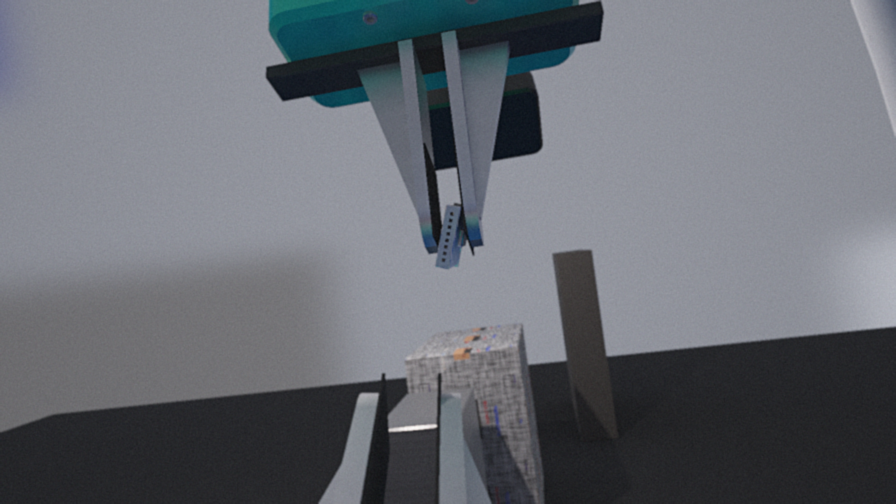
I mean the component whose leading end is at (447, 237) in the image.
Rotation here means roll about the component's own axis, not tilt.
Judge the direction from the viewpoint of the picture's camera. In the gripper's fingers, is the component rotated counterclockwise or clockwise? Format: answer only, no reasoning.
clockwise
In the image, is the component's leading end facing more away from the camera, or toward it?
toward
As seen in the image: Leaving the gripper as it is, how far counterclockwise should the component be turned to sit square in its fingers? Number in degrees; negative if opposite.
19.7
